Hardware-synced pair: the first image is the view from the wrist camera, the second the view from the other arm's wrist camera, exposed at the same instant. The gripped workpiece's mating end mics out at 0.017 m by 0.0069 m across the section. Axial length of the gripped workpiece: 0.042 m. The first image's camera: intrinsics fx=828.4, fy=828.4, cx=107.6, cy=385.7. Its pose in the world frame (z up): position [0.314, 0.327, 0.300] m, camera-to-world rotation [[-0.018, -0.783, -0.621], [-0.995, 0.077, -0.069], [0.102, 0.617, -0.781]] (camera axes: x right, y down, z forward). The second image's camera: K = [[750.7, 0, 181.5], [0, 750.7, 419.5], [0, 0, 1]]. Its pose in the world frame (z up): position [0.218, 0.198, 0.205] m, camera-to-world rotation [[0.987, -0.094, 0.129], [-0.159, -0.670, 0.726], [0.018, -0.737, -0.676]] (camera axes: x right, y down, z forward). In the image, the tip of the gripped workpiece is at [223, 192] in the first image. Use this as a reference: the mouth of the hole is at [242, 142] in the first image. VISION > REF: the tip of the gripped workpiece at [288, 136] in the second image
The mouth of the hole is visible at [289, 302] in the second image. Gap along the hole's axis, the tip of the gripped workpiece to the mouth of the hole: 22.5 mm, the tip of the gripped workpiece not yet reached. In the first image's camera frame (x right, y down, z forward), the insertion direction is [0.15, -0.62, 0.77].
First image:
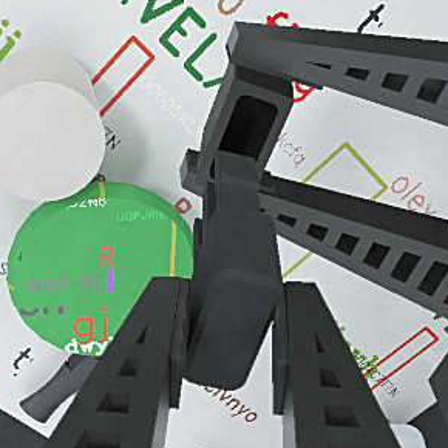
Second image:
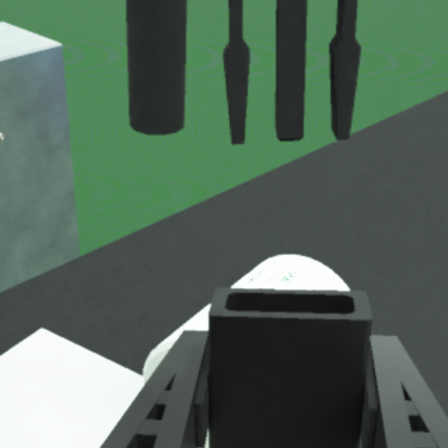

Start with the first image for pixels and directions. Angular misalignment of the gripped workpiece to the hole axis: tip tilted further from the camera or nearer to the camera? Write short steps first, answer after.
Tip at [223, 192]
30 mm back along its center line: [227, 288]
If it were straight, that would be at [214, 279]
The difference has a component of 7.9 px further from the camera
At about 5.71 px/mm, that's 7.9 / 5.71 = 1.4 mm
Its back end leans asin(1.4 / 30) = 3° that way, so its tip points nearer to the camera
Answer: nearer
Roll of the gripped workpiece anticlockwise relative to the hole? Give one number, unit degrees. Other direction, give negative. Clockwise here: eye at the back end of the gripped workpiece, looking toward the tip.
+4
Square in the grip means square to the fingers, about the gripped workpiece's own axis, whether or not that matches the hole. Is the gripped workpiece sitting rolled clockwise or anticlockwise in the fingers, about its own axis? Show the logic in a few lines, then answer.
Across its tip, its midline runs from [204, 188] to [241, 197]
Square in the fingers, that would run from [203, 193] to [242, 192]
So it's rolled about 15° clockwise
Answer: clockwise
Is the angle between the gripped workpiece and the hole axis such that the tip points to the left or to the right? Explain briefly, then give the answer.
Tip at [223, 192]
30 mm back along its center line: [227, 288]
If it were straight, that would be at [214, 279]
The difference has a component of 14.4 px to the right
At about 6.67 px/mm, that's 14.4 / 6.67 = 2.2 mm
Its back end leans asin(2.2 / 30) = 4° that way, so its tip points to the left
Answer: left
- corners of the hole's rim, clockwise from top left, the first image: [240, 92], [280, 106], [244, 190], [206, 177]
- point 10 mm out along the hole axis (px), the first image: [240, 163]
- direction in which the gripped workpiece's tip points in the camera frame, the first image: [0.08, -0.66, 0.75]
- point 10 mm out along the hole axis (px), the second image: [292, 233]
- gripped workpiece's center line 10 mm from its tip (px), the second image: [290, 53]
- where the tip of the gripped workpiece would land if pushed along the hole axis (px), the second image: [282, 296]
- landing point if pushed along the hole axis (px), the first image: [228, 143]
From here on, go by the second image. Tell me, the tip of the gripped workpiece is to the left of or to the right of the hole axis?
left
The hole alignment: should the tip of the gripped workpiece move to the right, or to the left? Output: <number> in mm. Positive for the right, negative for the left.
+1.1
